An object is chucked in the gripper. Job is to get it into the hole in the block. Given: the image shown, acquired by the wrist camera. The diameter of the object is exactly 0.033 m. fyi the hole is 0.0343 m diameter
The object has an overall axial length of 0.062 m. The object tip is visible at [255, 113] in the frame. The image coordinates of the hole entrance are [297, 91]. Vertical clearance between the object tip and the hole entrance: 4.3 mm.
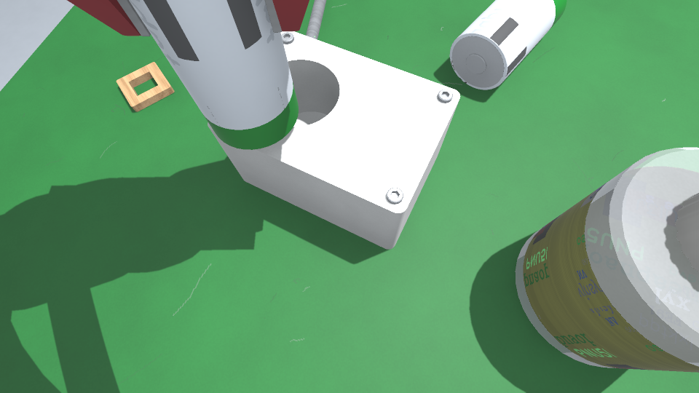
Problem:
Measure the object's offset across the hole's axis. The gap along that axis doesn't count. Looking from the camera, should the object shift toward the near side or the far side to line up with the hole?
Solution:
Far side

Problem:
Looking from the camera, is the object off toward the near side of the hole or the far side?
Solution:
Near side

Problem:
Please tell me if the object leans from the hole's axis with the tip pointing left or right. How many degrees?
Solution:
0°

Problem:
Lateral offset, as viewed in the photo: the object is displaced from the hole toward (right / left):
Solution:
Left

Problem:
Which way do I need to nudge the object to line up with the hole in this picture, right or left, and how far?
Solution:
Right, 18.1 mm

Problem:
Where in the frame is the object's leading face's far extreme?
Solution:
[246, 81]

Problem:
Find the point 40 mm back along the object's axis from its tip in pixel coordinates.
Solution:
[216, 22]

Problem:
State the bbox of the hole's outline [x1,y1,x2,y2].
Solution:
[255, 59, 339, 126]

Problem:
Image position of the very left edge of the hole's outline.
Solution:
[256, 103]

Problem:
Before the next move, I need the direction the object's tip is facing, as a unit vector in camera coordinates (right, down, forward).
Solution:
[0.03, 0.41, 0.91]

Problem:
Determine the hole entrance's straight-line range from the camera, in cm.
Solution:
15.1 cm

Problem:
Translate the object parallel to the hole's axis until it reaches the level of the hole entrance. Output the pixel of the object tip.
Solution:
[258, 119]

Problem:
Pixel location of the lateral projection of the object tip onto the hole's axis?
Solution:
[295, 84]
